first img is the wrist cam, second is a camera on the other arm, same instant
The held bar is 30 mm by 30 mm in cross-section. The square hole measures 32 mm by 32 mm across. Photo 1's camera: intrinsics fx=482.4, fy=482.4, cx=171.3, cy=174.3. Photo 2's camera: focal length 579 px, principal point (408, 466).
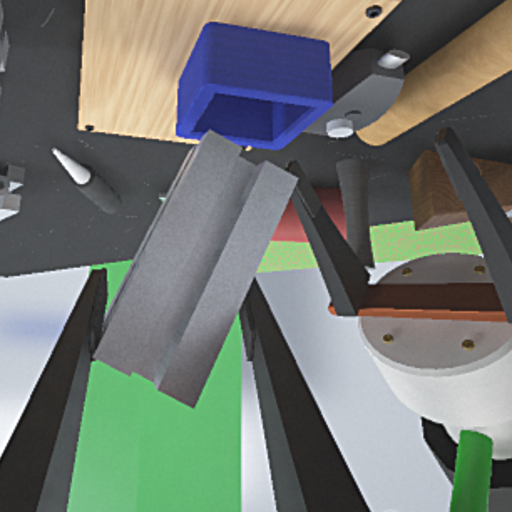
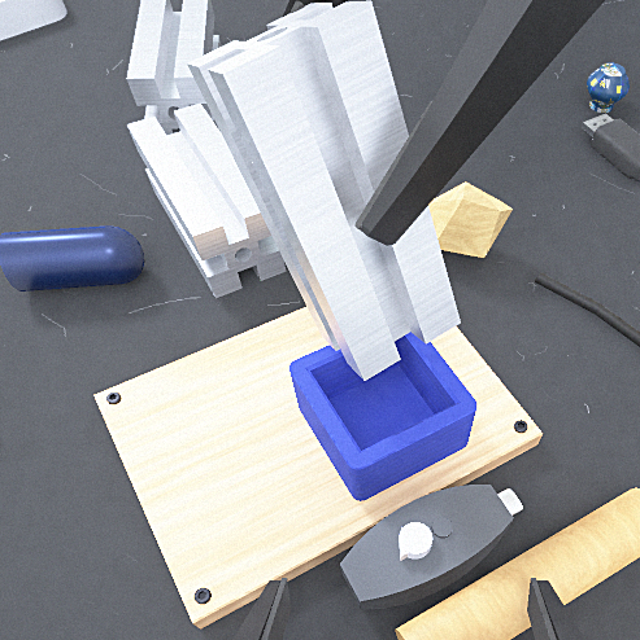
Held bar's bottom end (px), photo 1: (239, 163)
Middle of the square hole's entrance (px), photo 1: (247, 122)
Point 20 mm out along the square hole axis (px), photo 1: (247, 177)
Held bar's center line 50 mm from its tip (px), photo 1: (169, 307)
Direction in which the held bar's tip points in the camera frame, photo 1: [0.45, -0.86, 0.22]
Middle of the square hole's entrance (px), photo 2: (382, 385)
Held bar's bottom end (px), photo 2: (387, 329)
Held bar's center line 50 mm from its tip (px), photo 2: (314, 141)
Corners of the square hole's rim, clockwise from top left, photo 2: (309, 368), (400, 327), (456, 401), (361, 449)
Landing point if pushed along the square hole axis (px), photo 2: (387, 367)
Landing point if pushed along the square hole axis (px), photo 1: (239, 114)

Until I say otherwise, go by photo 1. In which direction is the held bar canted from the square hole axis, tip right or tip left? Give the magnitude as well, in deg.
Right, 24°

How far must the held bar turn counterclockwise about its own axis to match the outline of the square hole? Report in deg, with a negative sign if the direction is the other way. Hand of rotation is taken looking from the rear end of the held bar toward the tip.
0

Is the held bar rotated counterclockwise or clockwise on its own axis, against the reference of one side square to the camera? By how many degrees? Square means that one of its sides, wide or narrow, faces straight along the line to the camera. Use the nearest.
Clockwise, 10°

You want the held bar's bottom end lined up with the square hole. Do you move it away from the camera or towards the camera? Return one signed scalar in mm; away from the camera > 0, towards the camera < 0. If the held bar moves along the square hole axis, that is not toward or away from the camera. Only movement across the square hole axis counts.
5.9

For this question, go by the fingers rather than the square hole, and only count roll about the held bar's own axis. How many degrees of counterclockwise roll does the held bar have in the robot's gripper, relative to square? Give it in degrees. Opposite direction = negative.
-10
